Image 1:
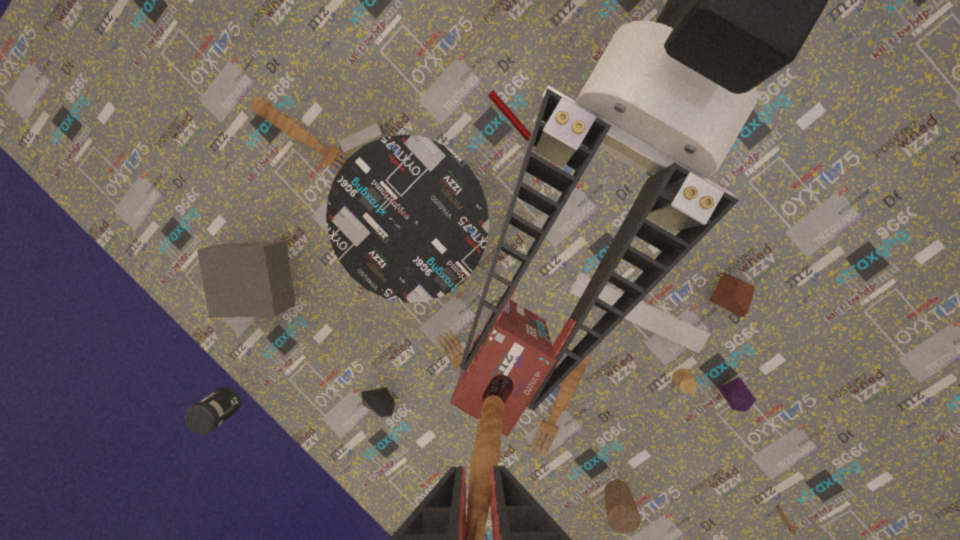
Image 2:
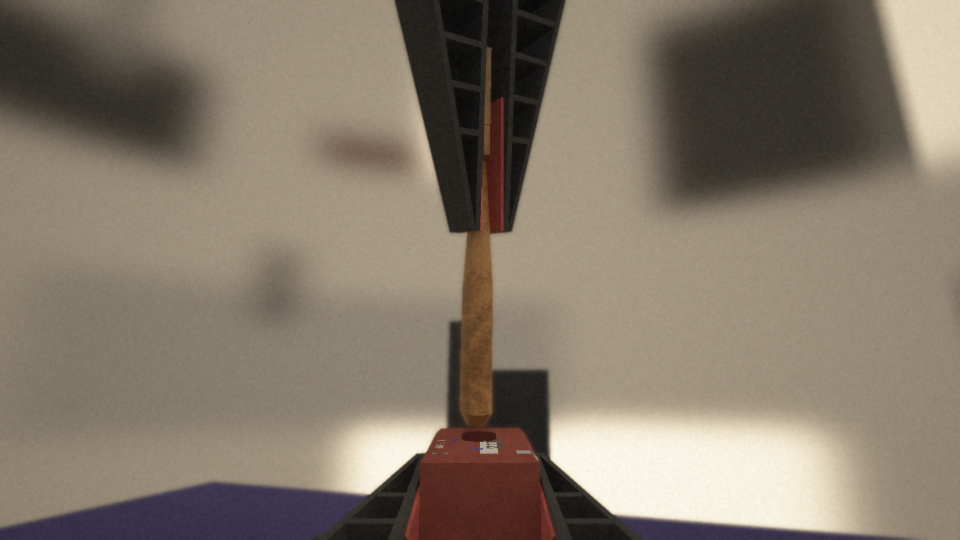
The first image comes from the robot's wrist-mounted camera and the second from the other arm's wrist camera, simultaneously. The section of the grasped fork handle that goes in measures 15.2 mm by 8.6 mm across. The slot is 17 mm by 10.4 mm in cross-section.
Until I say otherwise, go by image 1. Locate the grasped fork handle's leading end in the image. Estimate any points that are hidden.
(491, 408)
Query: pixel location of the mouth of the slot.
(497, 392)
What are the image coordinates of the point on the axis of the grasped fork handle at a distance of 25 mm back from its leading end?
(488, 434)
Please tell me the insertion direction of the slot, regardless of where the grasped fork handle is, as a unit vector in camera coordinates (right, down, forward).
[0.08, -0.13, 0.99]
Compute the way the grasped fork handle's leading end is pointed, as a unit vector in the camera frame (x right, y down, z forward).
[0.08, -0.10, 0.99]
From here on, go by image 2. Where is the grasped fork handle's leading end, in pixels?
(475, 424)
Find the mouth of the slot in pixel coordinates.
(478, 436)
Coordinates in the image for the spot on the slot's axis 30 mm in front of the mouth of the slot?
(478, 335)
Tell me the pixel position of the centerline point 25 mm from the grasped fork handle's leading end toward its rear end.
(476, 344)
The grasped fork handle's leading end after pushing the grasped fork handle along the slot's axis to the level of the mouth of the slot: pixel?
(475, 432)
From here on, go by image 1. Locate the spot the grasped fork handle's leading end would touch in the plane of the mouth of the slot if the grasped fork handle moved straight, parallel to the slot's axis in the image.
(492, 406)
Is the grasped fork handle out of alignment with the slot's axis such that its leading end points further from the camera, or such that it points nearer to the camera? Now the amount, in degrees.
1.6° further
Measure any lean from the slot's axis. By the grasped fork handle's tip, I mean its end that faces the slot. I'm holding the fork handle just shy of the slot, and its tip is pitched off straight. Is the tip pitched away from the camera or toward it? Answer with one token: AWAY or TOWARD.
AWAY
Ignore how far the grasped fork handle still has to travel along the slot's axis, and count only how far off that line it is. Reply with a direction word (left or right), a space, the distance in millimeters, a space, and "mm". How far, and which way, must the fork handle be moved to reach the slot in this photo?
right 1.7 mm
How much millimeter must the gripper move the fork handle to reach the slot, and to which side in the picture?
1.7 mm to the right
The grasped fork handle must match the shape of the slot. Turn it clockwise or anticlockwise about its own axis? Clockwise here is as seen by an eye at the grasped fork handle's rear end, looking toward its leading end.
Clockwise
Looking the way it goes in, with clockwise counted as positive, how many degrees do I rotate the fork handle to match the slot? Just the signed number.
+15.3
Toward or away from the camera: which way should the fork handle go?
Toward the camera
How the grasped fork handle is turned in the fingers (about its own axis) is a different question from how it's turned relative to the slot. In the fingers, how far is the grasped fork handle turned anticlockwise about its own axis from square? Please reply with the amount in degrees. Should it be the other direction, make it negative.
-15.7
